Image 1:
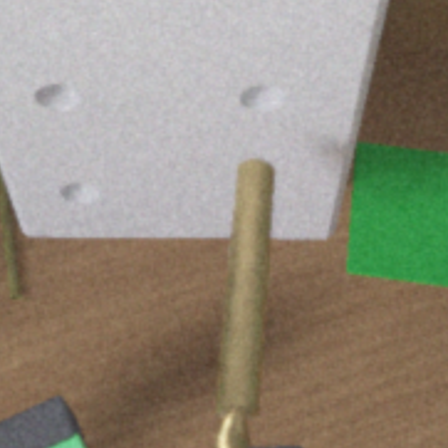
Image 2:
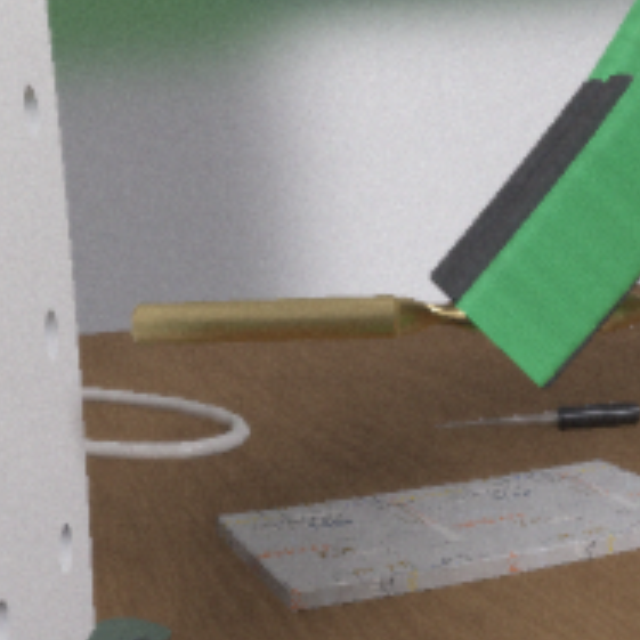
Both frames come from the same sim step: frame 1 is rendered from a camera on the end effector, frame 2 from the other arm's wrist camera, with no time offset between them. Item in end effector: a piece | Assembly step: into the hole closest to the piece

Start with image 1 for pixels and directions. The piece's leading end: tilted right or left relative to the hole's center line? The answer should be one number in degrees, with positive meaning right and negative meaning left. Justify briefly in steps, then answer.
Leading end at (256, 166)
30 mm back along its center line: (238, 392)
If it were straight, that would be at (262, 393)
The difference has a component of 23.6 px left
At about 8.66 px/mm, that's 23.6 / 8.66 = 2.7 mm
Its tail end leans asin(2.7 / 30) = 5° that way, so its leading end points right
=> 5
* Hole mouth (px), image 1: (263, 98)
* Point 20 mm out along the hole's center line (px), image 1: (267, 229)
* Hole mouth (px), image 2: (51, 334)
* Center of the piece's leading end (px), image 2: (135, 324)
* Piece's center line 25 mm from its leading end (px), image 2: (335, 318)
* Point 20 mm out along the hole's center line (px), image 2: (206, 328)
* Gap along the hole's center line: 11.3 mm
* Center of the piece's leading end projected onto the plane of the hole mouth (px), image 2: (48, 328)
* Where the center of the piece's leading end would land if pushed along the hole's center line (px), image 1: (254, 94)

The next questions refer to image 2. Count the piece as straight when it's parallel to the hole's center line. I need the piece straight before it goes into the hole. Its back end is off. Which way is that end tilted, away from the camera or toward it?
Toward the camera.

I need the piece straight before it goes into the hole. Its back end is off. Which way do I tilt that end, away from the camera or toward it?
Away from the camera.
